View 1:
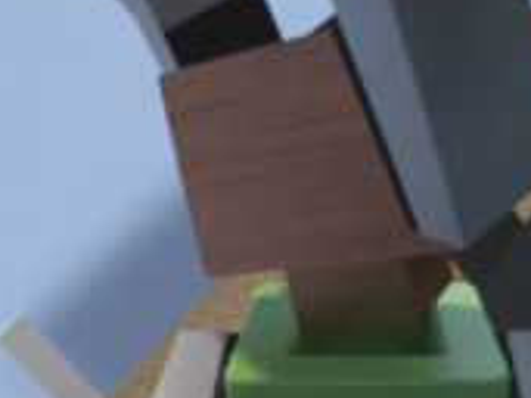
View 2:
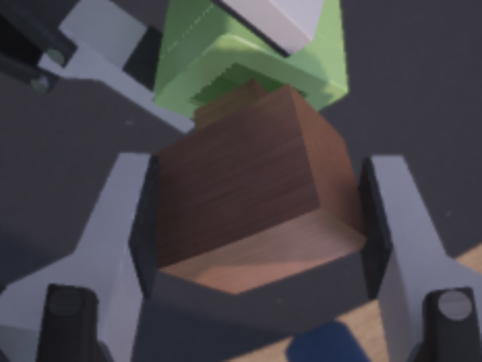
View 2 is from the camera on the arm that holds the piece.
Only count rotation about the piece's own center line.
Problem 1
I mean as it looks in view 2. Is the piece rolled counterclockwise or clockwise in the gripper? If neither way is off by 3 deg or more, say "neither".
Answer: Counterclockwise
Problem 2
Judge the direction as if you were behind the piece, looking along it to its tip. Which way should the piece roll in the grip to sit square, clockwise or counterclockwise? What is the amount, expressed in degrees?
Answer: Clockwise, 32 deg
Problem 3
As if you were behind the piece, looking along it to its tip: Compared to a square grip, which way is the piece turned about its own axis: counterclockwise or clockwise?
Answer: Counterclockwise
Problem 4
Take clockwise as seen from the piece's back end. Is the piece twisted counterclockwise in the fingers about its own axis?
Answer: Yes
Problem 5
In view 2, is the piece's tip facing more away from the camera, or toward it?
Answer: Away
